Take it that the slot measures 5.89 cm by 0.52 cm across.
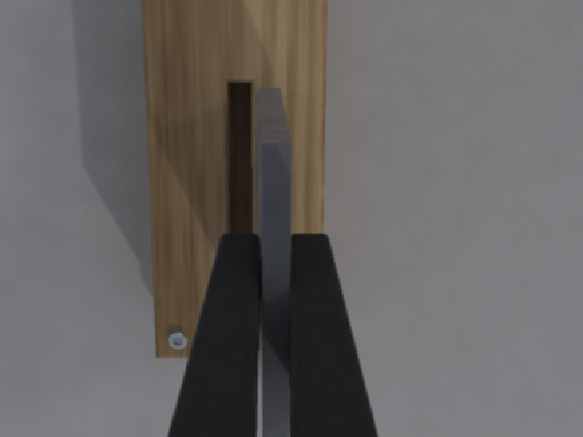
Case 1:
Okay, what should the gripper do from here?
Tilt the held slat's rear end 2° left, pivoting on its leading end. Move the held slat 6.3 mm left. Then push it straight in.
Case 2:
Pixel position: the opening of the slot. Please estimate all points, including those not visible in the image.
(240, 215)
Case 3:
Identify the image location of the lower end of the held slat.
(269, 220)
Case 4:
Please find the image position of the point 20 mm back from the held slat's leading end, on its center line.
(271, 253)
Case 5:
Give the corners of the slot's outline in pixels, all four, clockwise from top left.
(227, 82), (251, 83), (253, 337), (230, 337)
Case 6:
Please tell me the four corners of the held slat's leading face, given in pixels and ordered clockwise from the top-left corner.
(257, 87), (280, 87), (279, 341), (258, 341)
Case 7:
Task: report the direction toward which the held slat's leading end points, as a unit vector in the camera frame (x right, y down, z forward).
[-0.03, -0.31, 0.95]
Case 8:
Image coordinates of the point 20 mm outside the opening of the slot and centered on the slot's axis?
(236, 246)
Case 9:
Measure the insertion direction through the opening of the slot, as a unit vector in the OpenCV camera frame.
[0.01, -0.30, 0.95]
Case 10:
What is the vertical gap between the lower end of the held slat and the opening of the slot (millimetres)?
2.1 mm
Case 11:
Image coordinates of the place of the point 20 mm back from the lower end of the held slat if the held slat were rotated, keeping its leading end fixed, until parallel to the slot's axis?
(268, 251)
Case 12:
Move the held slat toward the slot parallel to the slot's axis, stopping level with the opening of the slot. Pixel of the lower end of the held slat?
(269, 217)
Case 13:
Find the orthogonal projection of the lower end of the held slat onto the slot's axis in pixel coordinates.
(240, 218)
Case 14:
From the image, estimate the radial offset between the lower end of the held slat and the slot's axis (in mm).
6.3 mm
